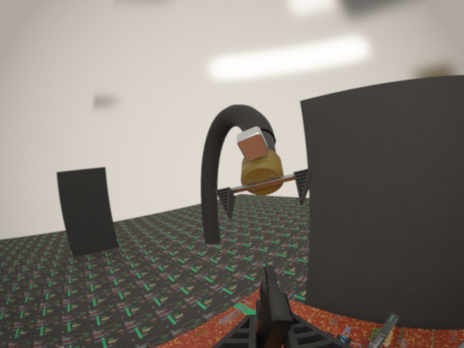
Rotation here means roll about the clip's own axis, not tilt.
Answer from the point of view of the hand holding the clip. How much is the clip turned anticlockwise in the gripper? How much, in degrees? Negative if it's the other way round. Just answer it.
-14
